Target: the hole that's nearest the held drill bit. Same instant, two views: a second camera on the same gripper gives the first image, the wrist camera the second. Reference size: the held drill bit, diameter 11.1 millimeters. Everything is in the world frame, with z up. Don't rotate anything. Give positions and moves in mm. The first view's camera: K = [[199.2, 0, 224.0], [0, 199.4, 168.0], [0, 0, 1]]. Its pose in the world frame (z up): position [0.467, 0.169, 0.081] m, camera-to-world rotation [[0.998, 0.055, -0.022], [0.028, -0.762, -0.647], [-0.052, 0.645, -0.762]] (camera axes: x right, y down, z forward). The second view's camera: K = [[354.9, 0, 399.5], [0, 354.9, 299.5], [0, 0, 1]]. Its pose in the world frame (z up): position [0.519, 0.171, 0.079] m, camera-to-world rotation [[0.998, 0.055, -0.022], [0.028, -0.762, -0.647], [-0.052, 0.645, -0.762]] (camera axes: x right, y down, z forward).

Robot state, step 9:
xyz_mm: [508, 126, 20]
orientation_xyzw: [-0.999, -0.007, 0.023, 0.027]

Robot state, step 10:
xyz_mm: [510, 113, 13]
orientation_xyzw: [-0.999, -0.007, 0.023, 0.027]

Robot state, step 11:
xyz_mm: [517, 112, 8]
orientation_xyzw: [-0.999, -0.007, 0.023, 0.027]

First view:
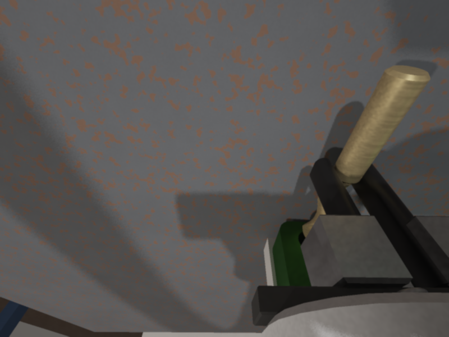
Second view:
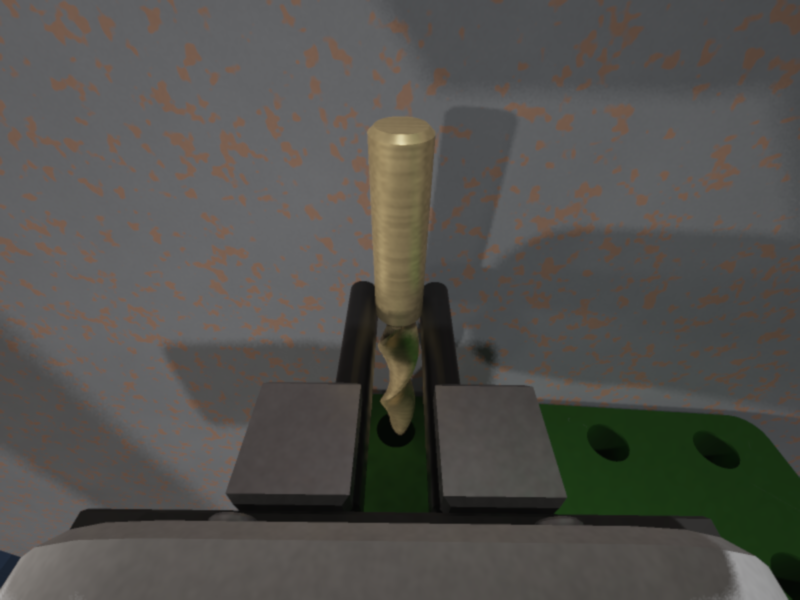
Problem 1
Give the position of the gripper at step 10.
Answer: [510, 113, 13]
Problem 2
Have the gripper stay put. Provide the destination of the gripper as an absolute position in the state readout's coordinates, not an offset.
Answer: [517, 112, 8]
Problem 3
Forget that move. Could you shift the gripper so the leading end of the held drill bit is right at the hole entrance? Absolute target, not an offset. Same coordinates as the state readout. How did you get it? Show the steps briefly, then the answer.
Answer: Now at [517, 112, 8]
Move by [0, 0, 3]
x: 517 + 0 = 517
y: 112 + 0 = 112
z: 8 + 3 = 11
Answer: [517, 112, 11]
